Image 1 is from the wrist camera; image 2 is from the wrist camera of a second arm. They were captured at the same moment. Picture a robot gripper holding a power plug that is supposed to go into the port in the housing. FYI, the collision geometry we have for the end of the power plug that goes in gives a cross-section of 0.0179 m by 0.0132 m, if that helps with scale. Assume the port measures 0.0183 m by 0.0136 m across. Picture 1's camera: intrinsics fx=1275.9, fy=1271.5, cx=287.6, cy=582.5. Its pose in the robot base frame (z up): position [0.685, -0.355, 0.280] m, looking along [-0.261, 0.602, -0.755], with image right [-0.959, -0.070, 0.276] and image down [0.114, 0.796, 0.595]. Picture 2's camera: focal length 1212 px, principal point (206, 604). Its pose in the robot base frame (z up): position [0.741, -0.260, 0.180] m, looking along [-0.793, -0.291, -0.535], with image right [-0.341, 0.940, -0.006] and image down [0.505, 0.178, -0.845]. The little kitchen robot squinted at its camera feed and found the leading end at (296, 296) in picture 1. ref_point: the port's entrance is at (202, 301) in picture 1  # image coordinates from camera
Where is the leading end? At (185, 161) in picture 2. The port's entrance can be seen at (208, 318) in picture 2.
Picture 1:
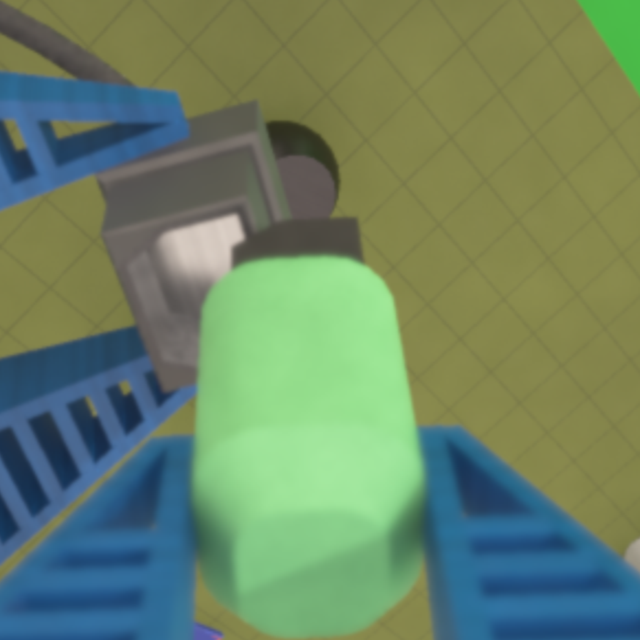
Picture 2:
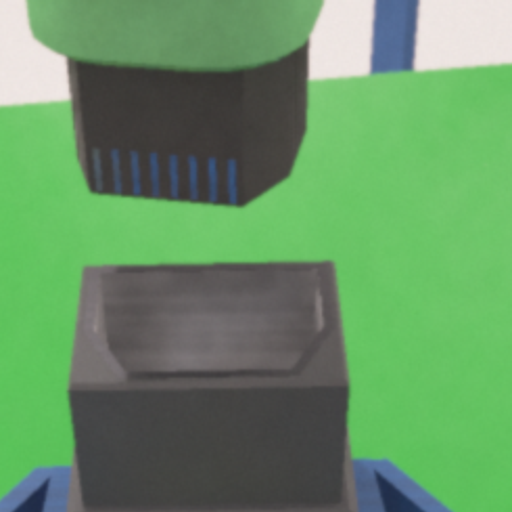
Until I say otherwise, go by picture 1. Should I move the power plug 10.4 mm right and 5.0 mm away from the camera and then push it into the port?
No. That move goes the wrong way. Twist the power plug 12.8 degrees counterclockwise, as seen from its rear end. Move the power plug 10.4 mm left and 5.0 mm away from the camera. Then guide it straight in.
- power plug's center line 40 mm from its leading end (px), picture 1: (309, 526)
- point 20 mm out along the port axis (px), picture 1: (195, 397)
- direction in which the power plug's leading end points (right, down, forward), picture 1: [-0.02, -0.66, 0.75]
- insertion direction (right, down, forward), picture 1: [-0.01, -0.66, 0.75]
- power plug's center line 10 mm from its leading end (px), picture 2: (180, 37)
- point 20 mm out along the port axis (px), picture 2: (202, 70)
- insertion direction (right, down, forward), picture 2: [0.02, 0.67, 0.74]
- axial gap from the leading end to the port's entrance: 7.3 mm
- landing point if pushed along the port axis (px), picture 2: (188, 241)
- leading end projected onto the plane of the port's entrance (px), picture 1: (295, 264)
